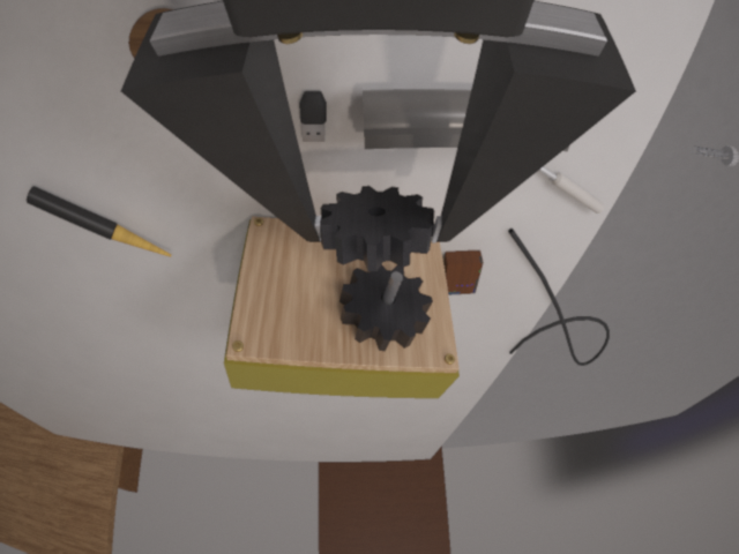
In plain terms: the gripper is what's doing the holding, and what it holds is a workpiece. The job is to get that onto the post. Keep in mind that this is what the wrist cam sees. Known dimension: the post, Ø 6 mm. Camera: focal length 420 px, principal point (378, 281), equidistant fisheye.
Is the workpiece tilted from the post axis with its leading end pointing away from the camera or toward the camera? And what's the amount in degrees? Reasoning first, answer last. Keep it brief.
Leading end at (376, 236)
10 mm back along its center line: (376, 217)
If it were straight, that would be at (381, 221)
The difference has a component of 2.9 px away from the camera
At about 1.58 px/mm, that's 2.9 / 1.58 = 1.8 mm
Its back end leans asin(1.8 / 10) = 10° that way, so its leading end points toward the camera
=> Toward, 10°
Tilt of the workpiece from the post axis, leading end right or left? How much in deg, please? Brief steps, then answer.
Leading end at (376, 236)
10 mm back along its center line: (376, 217)
If it were straight, that would be at (381, 221)
The difference has a component of 5.6 px left
At about 2.25 px/mm, that's 5.6 / 2.25 = 2.5 mm
Its back end leans asin(2.5 / 10) = 14° that way, so its leading end points right
=> Right, 14°
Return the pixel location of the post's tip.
(396, 276)
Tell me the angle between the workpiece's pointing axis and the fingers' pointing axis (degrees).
34°
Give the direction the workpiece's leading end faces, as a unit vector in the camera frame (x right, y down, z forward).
[0.00, 0.76, 0.64]
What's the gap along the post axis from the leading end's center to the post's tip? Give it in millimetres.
25.5 mm
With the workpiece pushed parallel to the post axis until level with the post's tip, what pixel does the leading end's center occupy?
(367, 269)
